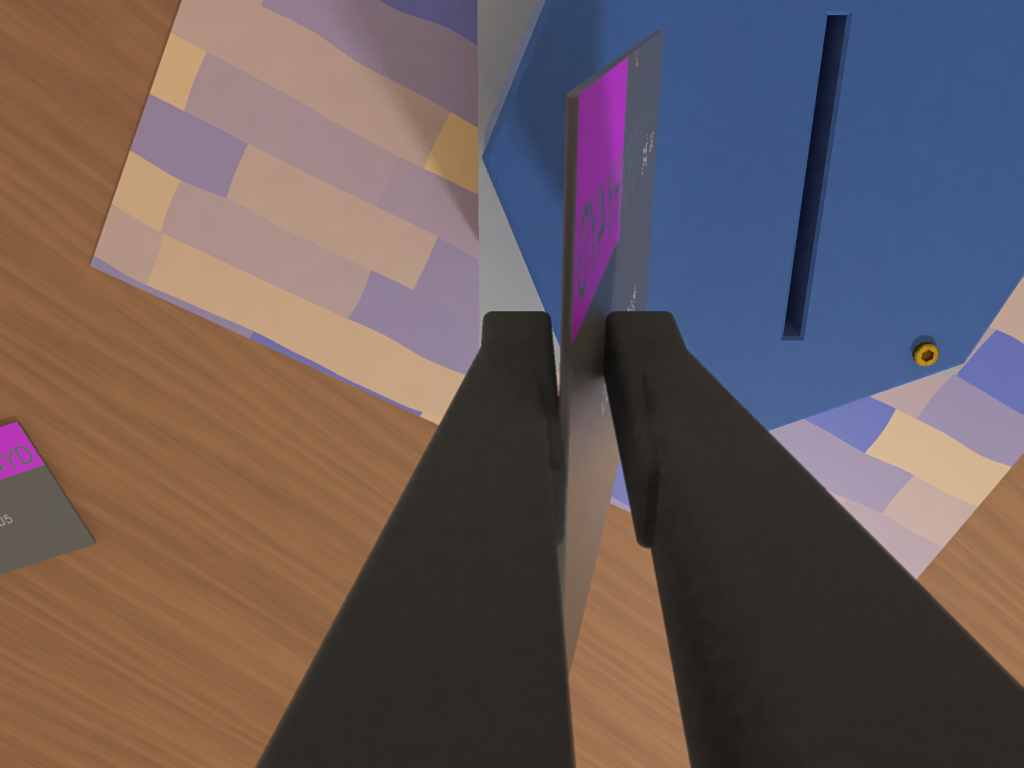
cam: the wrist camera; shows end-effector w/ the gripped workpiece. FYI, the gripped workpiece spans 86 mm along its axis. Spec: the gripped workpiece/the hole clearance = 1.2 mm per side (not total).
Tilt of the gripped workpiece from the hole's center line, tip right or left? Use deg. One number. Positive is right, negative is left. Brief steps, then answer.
Tip at [649, 207]
50 mm back along its center line: [614, 304]
If it were straight, that would be at [709, 311]
The difference has a component of 94.0 px left
At about 8.79 px/mm, that's 94.0 / 8.79 = 10.7 mm
Its tail end leans asin(10.7 / 50) = 12° that way, so its tip points right
So: 12
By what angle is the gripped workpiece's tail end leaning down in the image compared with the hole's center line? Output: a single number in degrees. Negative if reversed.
-1
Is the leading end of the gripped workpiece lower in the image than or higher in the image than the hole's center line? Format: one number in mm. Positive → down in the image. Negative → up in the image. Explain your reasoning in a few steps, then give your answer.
Tip at [649, 207], hole at [813, 187]
Gap along the axis ≈ 13.3 mm
Pushed straight in, it lands at [639, 189]
Its miss has a component of 1.3 px down in the image
Scale that way ≈ 5.71 px/mm
Offset = 1.3 / 5.71 = 0.2 mm
So: 0.2
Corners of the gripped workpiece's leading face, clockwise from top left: [657, 39], [663, 39], [643, 353], [638, 353]
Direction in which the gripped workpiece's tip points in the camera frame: [0.21, -0.39, 0.89]
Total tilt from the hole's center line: 12°
